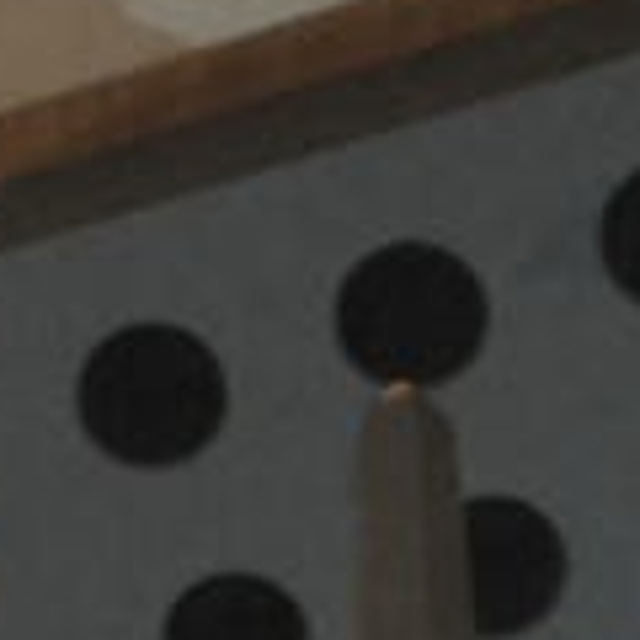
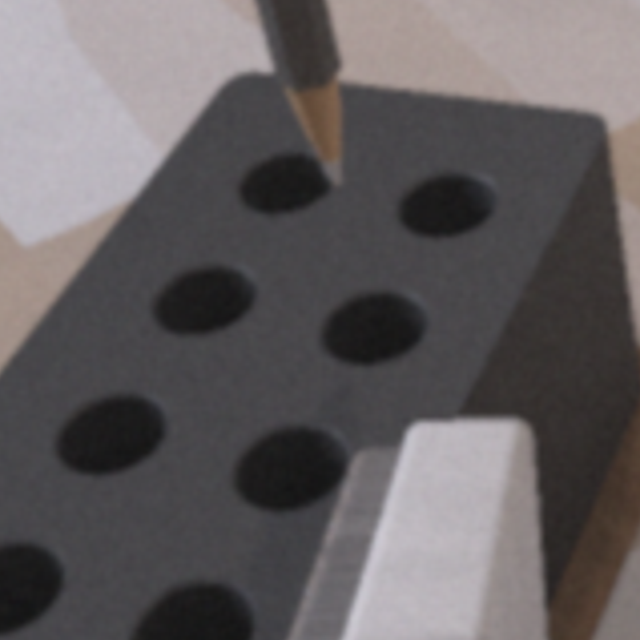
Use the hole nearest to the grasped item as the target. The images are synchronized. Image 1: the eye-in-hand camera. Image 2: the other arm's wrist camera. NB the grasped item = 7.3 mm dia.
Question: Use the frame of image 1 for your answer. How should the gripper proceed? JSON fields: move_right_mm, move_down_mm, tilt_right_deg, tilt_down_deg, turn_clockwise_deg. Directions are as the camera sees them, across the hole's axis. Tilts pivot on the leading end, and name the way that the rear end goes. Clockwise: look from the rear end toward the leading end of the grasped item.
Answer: {"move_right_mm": 0.8, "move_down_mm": -1.2, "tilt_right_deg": 0, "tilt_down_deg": 0, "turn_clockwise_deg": 0}
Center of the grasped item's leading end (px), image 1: [402, 387]
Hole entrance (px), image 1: [410, 315]
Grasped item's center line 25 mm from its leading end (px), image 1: [405, 470]
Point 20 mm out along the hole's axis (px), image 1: [413, 369]
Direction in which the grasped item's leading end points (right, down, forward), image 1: [0.04, -0.23, 0.97]
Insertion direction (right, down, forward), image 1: [0.04, -0.23, 0.97]
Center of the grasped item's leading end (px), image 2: [337, 183]
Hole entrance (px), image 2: [374, 325]
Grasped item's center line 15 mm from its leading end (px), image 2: [310, 76]
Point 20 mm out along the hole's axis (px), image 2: [342, 197]
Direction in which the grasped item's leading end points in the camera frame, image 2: [0.11, 0.76, 0.64]
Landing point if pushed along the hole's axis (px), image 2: [371, 318]
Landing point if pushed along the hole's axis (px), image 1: [400, 330]
